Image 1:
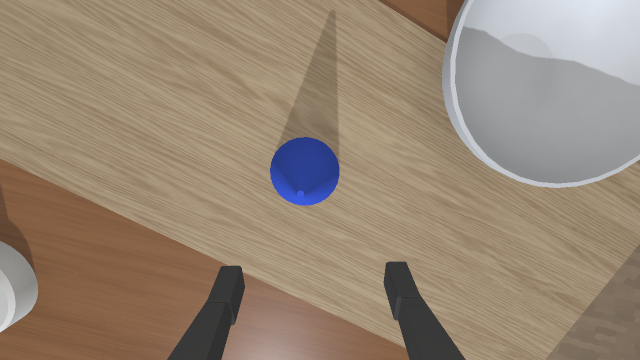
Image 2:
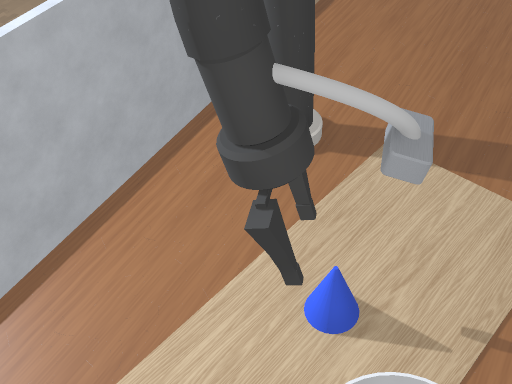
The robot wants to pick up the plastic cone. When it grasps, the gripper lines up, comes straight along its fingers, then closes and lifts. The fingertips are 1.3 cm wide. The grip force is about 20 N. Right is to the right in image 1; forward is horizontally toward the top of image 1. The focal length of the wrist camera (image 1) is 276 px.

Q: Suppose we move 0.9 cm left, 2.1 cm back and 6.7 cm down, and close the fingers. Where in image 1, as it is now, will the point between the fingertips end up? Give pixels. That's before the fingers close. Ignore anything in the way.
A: (302, 252)

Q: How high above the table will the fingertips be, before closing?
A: 4.1 cm

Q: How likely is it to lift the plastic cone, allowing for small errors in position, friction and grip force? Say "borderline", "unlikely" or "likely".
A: unlikely

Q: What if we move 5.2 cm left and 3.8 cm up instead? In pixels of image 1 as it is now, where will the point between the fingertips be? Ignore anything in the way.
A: (171, 331)

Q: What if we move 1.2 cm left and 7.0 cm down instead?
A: (298, 225)

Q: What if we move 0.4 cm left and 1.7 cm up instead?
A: (305, 295)

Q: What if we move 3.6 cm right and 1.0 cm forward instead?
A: (385, 255)
